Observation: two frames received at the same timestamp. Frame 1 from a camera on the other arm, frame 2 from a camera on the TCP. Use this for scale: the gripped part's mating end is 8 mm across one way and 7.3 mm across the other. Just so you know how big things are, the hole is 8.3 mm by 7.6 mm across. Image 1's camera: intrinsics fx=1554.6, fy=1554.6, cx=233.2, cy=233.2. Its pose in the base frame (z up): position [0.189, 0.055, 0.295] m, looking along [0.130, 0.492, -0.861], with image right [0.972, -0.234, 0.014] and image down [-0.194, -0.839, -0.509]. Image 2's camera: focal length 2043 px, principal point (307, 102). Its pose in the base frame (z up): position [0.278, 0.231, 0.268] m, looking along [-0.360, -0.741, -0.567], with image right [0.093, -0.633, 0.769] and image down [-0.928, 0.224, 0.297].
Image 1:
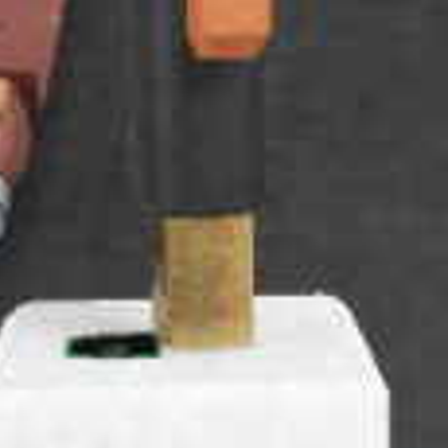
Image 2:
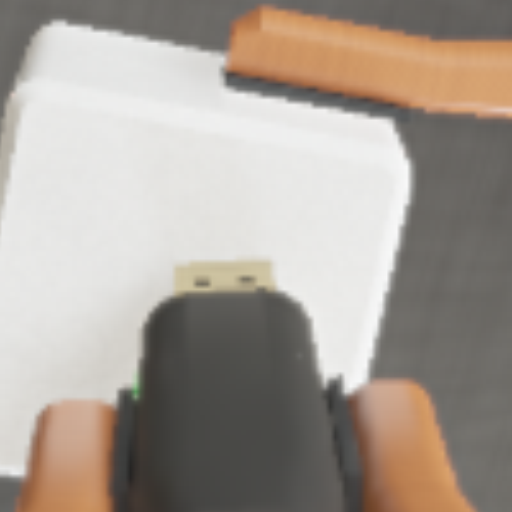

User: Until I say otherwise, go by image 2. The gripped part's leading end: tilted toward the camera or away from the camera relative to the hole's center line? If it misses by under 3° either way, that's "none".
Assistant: none
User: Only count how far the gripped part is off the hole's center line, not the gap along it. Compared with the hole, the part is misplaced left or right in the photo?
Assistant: Right
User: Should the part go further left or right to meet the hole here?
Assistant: left
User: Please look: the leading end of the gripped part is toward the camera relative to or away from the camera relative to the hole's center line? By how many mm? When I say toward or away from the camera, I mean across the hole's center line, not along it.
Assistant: 7.3 mm toward
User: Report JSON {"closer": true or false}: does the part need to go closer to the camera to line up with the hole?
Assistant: {"closer": false}
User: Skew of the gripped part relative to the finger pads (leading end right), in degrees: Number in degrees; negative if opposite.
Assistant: 0
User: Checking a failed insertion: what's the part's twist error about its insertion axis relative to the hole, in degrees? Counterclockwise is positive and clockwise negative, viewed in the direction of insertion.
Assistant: 15°
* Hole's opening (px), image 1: (113, 346)
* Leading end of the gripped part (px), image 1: (201, 340)
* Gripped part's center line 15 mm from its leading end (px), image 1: (197, 171)
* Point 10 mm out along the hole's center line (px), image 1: (109, 235)
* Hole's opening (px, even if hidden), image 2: (191, 385)
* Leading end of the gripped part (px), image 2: (225, 302)
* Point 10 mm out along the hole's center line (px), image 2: (191, 430)
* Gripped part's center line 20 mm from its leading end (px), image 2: (230, 390)
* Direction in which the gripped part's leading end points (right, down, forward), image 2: [-0.06, -0.22, 0.97]
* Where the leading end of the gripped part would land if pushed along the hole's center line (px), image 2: (225, 299)
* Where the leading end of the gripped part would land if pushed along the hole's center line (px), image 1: (201, 347)
